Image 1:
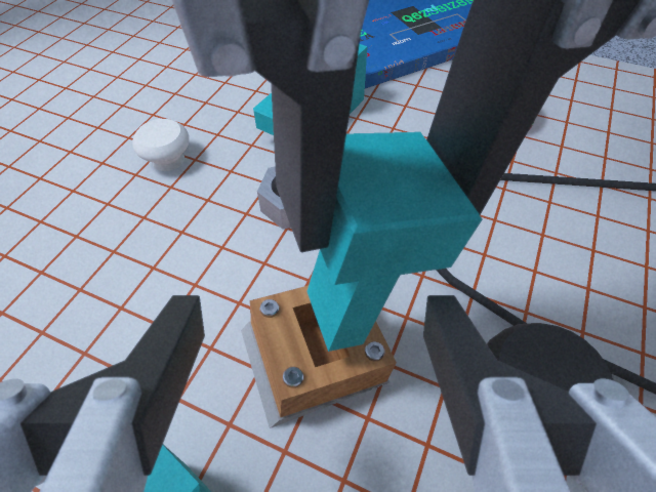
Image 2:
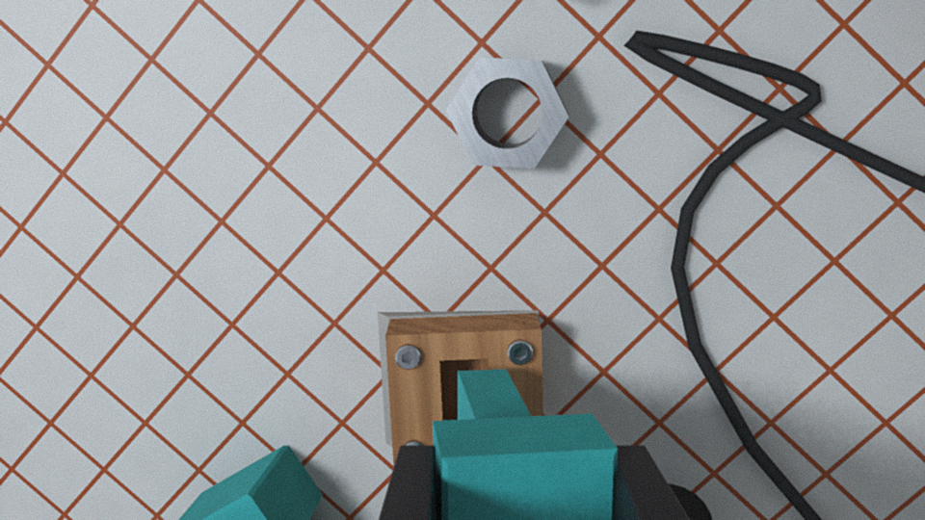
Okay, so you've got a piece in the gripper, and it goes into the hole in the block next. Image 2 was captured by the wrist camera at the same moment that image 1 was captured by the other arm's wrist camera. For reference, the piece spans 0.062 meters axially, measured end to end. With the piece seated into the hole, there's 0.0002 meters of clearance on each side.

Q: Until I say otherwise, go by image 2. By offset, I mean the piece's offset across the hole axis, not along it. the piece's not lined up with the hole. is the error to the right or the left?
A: to the right

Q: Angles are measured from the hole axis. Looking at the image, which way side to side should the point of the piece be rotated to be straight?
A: Right

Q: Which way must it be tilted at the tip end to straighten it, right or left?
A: right

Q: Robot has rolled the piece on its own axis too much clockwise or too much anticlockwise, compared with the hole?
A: clockwise

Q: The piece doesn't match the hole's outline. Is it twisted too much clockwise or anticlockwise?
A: clockwise
